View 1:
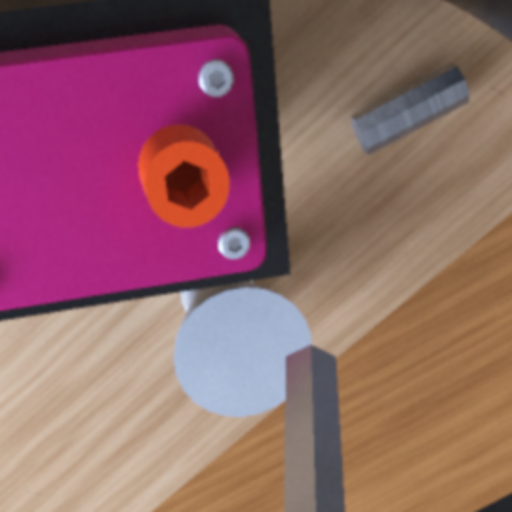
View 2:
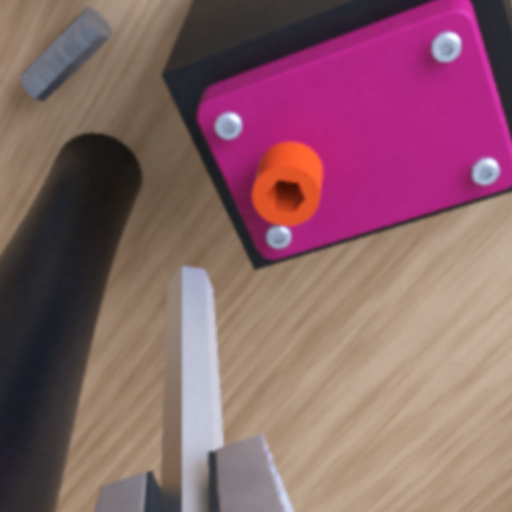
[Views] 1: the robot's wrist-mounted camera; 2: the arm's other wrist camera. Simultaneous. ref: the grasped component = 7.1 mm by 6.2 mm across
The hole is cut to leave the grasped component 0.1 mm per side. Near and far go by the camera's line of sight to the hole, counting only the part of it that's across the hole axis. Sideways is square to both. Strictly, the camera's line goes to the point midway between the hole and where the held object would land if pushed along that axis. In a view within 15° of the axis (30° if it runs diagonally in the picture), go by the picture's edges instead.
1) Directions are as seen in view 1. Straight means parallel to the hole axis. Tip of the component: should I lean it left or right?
Left.
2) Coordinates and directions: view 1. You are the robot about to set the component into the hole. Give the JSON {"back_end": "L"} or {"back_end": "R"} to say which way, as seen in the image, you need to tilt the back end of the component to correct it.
{"back_end": "R"}
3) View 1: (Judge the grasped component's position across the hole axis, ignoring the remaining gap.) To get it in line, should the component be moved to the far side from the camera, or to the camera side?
To the camera side, 12.6 mm.
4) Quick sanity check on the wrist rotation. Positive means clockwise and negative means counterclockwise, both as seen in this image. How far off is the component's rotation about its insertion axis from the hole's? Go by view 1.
3.5°
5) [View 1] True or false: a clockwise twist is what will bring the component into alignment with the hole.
False
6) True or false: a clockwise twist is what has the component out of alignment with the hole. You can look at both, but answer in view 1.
True
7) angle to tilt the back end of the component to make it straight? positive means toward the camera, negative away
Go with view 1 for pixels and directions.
+2.4°
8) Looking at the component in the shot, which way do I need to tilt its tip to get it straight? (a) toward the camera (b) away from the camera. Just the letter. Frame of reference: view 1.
b
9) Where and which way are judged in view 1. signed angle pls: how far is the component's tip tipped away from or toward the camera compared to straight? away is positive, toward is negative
-2.4°
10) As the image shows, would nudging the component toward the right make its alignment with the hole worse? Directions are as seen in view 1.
Yes
